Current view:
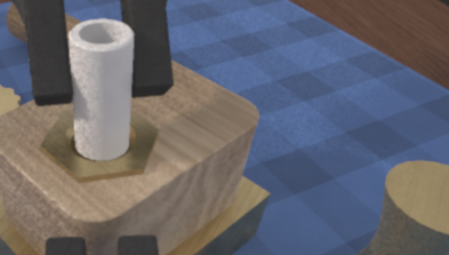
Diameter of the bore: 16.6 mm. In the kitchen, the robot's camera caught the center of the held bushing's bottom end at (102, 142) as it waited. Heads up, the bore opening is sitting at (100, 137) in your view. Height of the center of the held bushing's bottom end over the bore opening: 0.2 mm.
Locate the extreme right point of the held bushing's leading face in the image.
(128, 142)
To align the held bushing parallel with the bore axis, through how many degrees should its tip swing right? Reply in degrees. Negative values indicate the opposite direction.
0
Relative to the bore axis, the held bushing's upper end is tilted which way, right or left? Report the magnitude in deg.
0°
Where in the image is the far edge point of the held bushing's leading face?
(101, 126)
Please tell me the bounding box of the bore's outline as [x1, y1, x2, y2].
[70, 119, 130, 157]
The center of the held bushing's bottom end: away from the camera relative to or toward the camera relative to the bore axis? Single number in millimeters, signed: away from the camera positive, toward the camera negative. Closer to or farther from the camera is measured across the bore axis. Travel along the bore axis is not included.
-2.5
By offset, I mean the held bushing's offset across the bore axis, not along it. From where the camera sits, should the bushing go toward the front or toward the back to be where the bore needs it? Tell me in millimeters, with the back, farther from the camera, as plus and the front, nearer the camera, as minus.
+2.5 mm
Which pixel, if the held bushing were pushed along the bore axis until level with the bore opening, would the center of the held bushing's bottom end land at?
(102, 143)
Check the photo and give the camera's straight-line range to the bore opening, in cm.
12.8 cm
